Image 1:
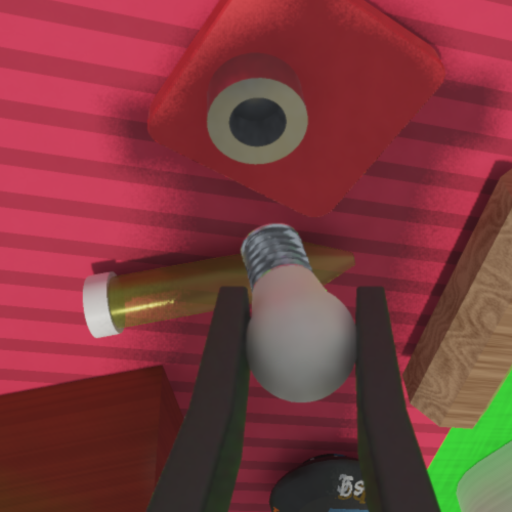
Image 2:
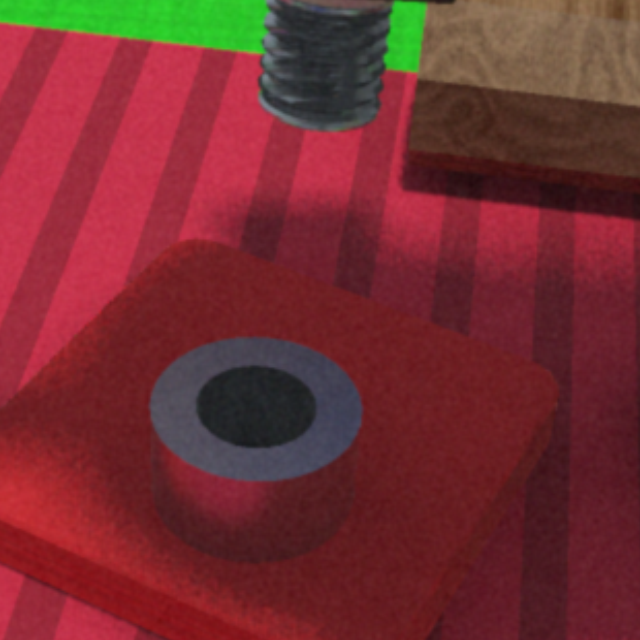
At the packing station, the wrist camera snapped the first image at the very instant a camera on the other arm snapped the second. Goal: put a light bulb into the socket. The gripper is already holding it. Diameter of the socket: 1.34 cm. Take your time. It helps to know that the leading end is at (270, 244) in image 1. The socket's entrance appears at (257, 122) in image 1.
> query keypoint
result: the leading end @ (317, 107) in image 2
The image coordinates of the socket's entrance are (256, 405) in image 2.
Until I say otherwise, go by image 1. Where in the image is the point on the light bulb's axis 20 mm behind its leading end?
(295, 322)
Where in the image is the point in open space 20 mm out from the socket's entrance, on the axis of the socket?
(263, 171)
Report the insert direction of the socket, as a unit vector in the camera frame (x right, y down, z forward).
[-0.13, -0.57, 0.81]
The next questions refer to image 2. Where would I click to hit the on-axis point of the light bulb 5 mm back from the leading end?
(323, 57)
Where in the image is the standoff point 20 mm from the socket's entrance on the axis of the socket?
(262, 261)
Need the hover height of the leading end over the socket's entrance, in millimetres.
37.9
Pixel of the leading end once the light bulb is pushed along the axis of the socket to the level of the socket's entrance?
(299, 402)
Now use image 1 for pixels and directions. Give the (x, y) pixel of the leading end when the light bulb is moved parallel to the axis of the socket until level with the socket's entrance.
(259, 139)
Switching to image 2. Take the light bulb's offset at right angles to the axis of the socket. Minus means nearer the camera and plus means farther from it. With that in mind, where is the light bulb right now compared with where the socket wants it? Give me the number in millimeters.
+0.9 mm
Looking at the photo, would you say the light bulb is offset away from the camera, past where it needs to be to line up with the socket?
Yes
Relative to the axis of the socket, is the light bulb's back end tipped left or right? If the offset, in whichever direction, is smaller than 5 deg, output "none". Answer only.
none
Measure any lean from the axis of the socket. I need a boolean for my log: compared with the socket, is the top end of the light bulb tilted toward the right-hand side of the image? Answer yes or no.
yes
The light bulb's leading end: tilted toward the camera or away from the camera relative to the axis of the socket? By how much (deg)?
9.1 deg toward
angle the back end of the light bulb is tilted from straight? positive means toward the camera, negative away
-9.1°
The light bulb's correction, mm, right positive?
-4.7 mm
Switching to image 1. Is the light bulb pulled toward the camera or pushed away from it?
pushed
